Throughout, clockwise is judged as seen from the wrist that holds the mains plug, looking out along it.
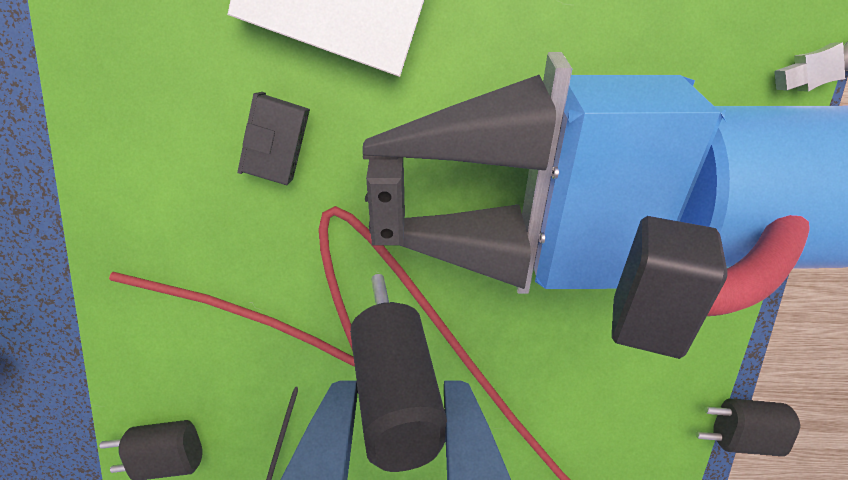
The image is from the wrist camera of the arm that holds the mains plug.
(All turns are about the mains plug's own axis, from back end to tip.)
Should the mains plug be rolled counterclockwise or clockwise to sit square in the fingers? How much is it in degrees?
0°
